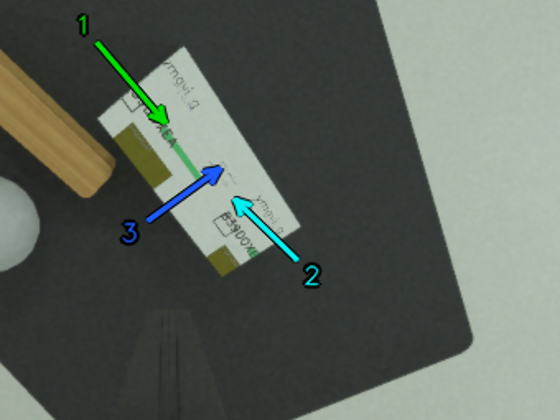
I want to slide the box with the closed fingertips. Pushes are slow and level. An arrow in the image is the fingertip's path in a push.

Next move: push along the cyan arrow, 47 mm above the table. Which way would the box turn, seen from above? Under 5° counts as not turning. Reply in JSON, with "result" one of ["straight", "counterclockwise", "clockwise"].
{"result": "straight"}
